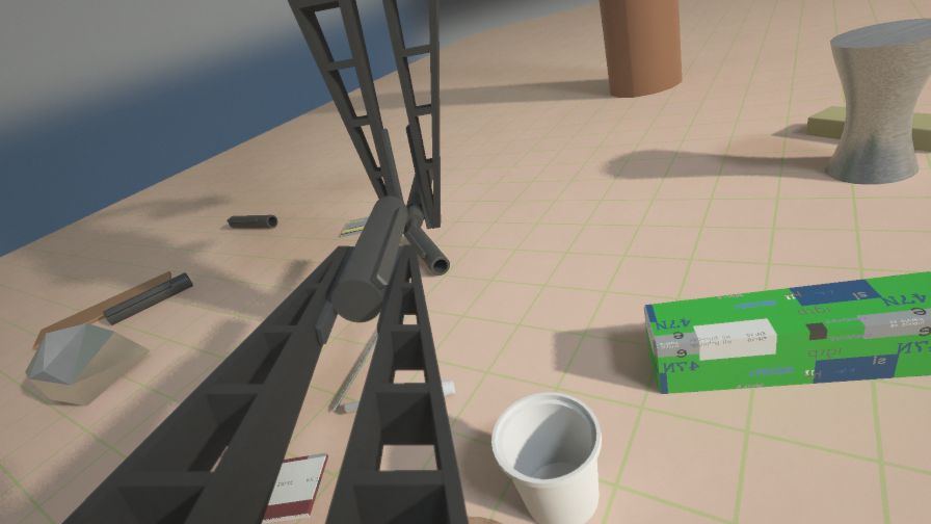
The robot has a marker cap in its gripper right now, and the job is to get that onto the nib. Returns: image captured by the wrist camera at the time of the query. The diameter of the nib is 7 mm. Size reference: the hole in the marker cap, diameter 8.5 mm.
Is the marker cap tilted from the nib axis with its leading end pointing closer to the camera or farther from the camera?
farther
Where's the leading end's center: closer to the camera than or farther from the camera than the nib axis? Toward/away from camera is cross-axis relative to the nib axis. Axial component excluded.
closer
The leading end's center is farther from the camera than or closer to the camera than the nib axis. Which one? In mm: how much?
5.2 mm closer
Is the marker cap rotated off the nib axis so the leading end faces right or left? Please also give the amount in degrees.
1° right
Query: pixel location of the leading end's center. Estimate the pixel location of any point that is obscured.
(390, 212)
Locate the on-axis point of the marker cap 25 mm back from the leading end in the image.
(378, 243)
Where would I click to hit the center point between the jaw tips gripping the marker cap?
(377, 253)
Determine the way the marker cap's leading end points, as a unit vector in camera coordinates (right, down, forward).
[0.01, -0.46, 0.89]
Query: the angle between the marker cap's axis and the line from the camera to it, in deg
23
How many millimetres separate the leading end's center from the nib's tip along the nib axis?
3.2 mm
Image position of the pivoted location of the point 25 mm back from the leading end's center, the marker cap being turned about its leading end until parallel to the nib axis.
(379, 247)
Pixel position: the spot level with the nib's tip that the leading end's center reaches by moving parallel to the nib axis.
(392, 208)
